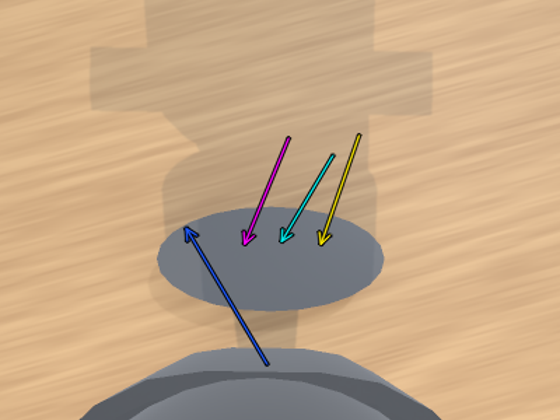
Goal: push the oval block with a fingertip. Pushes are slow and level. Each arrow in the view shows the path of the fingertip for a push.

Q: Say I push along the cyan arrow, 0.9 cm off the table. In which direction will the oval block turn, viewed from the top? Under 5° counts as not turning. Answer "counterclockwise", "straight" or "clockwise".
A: straight
